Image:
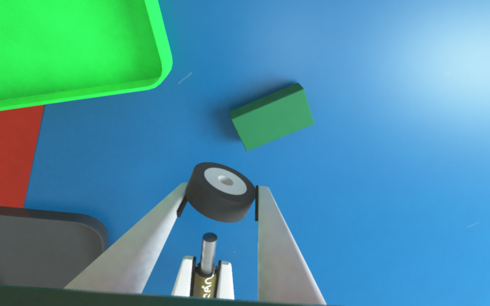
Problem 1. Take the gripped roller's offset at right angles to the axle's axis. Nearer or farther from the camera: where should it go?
nearer

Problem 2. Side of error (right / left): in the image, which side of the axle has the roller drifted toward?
Right

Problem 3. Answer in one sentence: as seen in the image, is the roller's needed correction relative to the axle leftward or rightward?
Its needed correction is leftward.

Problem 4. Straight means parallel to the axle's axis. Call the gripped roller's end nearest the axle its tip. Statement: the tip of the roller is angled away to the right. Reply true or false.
false

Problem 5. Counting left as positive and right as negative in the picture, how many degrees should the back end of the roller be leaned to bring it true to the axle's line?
16°
